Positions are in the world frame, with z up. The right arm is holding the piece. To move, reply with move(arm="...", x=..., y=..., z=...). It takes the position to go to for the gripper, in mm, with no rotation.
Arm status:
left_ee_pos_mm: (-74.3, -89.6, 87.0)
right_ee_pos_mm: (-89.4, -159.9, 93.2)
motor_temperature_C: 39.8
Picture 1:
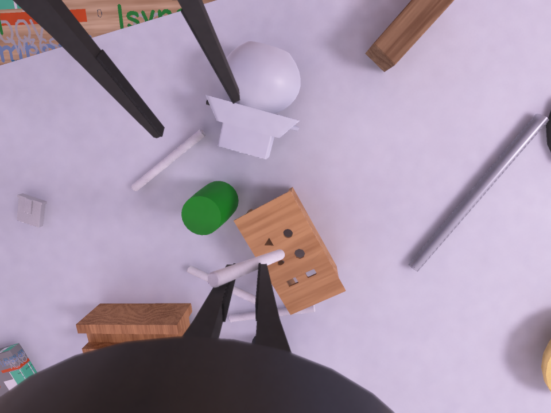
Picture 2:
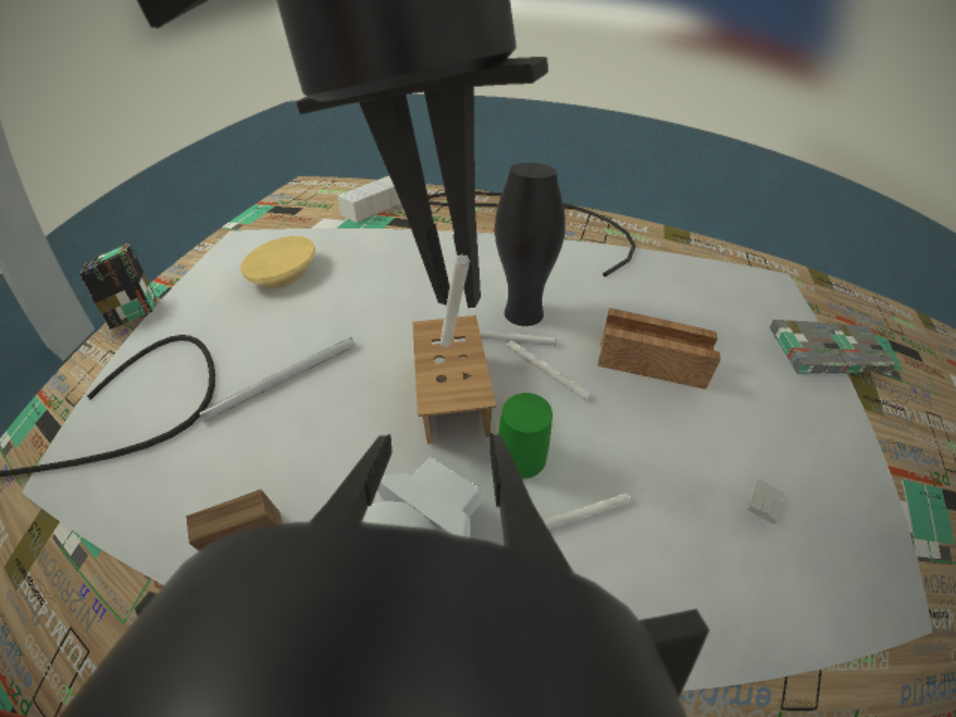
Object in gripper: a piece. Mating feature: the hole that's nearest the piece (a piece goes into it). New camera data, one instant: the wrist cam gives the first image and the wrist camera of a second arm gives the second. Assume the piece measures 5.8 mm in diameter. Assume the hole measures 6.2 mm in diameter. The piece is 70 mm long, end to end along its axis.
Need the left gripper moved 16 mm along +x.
move(arm="left", x=-58.3, y=-89.6, z=87.0)

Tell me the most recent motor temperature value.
39.8 C
